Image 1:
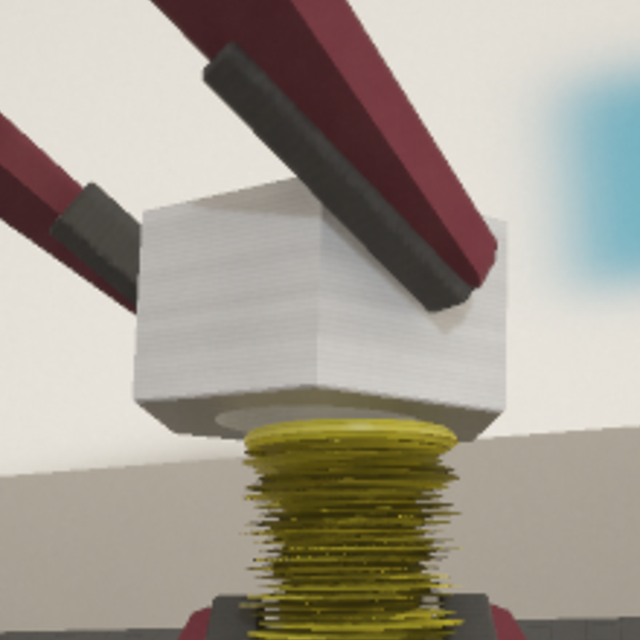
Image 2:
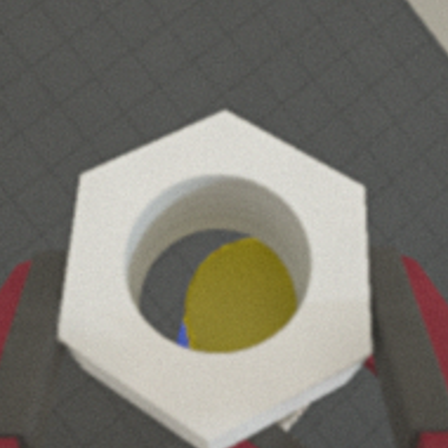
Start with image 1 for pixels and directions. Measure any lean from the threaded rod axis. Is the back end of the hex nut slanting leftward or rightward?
It slants rightward.

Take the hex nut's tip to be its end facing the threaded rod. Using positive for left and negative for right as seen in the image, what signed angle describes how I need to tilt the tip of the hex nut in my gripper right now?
-2°

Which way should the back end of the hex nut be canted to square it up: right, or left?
It should be canted left.

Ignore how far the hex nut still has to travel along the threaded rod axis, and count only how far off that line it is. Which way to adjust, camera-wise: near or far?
Near.

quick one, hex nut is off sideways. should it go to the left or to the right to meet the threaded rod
to the right

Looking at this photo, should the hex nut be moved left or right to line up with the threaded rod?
It should be moved right.
